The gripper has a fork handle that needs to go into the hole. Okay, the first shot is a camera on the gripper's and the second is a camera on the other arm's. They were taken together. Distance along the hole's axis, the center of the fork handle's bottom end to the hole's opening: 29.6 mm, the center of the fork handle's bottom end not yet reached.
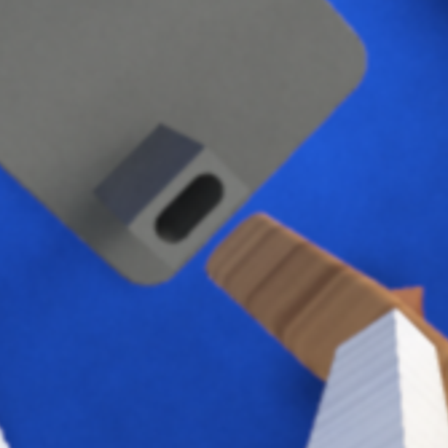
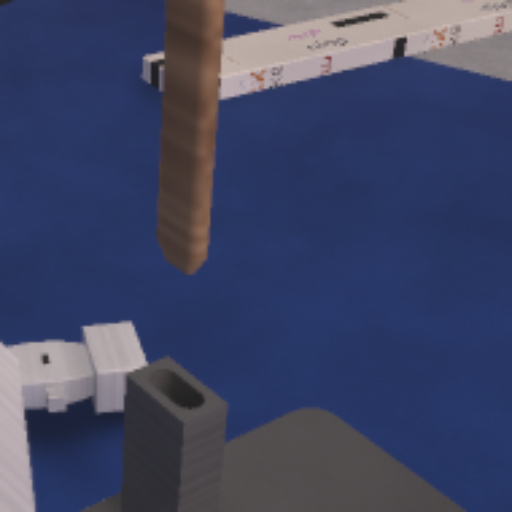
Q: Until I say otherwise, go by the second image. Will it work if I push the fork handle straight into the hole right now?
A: Yes. It's lined up and straight, so slide it straight in.
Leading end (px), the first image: [232, 242]
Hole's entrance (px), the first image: [189, 208]
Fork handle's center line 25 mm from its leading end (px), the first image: [278, 276]
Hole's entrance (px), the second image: [175, 388]
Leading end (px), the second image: [180, 264]
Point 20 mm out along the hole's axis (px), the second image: [180, 306]
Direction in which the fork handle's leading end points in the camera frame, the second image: [0.01, 0.81, 0.58]
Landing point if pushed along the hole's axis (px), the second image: [173, 388]
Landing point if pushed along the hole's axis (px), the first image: [190, 211]
